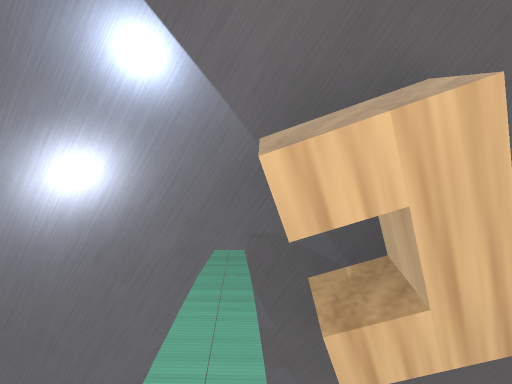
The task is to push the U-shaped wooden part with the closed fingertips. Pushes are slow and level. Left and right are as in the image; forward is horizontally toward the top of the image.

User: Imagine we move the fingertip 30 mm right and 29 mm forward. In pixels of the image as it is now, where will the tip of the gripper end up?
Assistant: [332, 176]

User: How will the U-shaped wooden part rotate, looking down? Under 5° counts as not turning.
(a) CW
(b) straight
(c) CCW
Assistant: a
